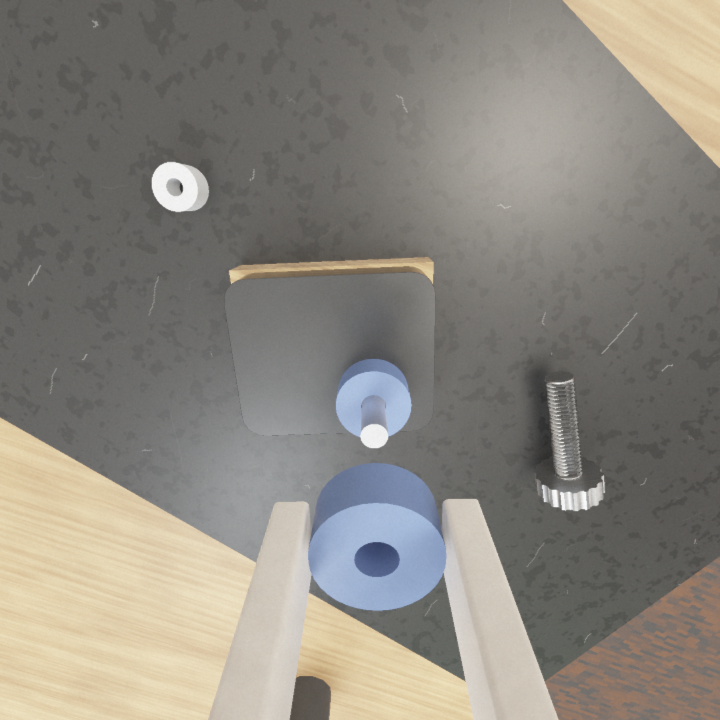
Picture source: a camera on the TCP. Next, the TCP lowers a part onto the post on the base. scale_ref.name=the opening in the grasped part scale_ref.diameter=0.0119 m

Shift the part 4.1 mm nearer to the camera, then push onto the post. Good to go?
No. That move goes the wrong way. Shift the part 4.1 mm further from the camera. Then guide it straight on.
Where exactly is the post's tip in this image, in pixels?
[374, 436]
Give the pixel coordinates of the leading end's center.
[375, 513]
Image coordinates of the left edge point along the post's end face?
[360, 436]
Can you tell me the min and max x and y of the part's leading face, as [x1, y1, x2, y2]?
[315, 462, 435, 560]
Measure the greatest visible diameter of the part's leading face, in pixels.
120 px
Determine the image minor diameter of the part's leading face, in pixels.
97 px
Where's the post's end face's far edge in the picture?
[374, 448]
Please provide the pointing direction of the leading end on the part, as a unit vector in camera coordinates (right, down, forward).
[0.02, -0.35, 0.94]
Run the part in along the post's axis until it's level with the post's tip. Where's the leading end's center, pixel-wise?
[373, 427]
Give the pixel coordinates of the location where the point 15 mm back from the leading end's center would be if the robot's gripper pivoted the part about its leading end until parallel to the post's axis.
[376, 552]
